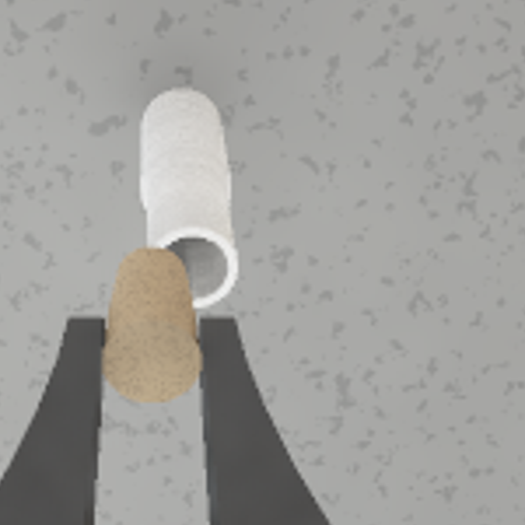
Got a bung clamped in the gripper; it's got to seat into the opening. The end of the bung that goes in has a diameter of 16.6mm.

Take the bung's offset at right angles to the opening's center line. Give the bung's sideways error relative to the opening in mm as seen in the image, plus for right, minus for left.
-8.9 mm
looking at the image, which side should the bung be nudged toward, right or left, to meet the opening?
right
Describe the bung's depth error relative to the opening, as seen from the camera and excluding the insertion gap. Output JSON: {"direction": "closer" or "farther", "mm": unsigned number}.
{"direction": "closer", "mm": 12.6}
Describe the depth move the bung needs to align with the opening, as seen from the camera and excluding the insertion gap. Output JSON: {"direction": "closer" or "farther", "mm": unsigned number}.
{"direction": "farther", "mm": 12.6}
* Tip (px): x=151, y=277
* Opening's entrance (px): x=192, y=268
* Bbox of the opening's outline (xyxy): [156, 236, 228, 300]
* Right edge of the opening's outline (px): x=228, y=267
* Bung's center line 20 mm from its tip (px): x=151, y=329
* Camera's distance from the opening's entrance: 23.1 cm
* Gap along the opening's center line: 26.6 mm
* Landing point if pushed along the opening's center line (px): x=151, y=221
